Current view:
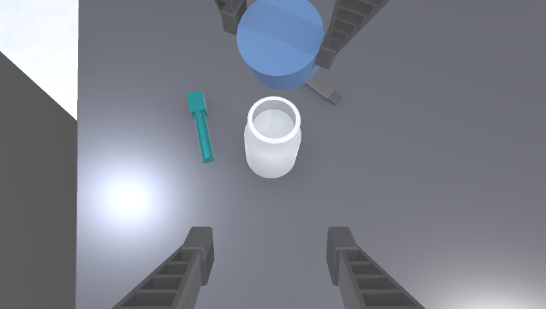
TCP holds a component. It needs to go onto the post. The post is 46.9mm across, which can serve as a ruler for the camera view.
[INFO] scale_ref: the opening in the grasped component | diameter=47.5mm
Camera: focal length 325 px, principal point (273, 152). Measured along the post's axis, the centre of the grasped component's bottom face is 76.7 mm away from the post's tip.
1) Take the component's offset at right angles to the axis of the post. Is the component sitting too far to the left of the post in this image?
No

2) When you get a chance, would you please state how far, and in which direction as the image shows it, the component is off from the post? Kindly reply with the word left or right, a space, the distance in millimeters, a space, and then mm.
right 2.4 mm

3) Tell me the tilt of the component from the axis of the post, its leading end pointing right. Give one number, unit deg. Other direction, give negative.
8

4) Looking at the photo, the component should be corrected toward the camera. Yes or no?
Yes

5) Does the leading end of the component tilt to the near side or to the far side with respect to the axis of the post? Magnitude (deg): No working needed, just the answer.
far side, 16°

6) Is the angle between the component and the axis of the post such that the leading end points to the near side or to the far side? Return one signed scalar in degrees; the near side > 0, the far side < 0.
-16
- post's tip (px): (274, 118)
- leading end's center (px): (283, 53)
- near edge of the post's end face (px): (271, 141)
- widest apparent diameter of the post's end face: 51 px
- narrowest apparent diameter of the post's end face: 45 px
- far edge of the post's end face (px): (276, 96)
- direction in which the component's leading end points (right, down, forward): [0.12, 0.12, 0.98]
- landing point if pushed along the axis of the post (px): (277, 110)
